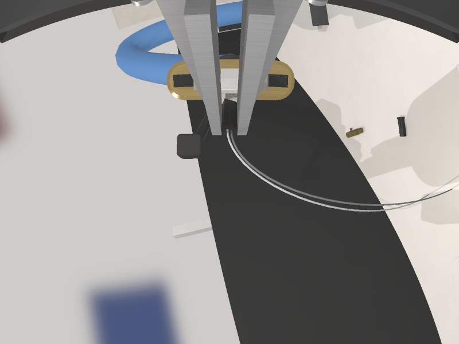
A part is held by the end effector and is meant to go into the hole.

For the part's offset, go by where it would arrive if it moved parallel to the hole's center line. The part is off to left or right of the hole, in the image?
Left
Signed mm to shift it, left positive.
-1.4 mm
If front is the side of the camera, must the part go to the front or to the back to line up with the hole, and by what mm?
To the front, 1.6 mm.
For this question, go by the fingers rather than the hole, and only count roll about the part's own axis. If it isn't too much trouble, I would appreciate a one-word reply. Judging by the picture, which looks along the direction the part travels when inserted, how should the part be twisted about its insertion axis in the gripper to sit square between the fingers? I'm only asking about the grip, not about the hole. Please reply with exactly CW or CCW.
CCW
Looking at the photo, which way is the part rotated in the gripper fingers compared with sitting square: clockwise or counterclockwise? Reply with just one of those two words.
clockwise
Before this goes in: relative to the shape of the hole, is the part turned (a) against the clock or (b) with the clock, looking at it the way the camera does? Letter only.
b
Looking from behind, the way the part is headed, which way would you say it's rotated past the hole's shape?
Clockwise.
